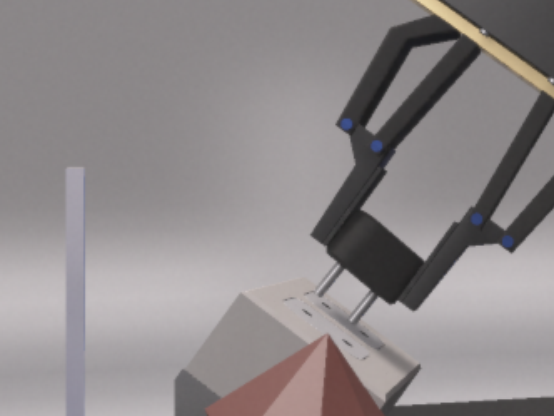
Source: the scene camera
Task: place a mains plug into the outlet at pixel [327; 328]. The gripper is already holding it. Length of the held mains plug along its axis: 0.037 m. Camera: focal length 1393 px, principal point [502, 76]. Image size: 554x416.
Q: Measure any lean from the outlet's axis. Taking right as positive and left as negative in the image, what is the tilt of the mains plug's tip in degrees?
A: -3°
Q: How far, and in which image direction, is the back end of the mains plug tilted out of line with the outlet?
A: 3° to the right
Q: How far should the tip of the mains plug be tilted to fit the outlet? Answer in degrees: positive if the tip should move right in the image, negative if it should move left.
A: +3°
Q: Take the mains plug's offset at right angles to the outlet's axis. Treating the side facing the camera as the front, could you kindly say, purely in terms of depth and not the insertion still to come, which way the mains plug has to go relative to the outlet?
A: Toward the front
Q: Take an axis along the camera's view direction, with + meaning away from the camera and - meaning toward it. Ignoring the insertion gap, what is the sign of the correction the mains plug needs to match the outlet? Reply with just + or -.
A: -
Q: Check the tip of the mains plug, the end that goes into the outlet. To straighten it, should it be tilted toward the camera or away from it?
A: Away from it
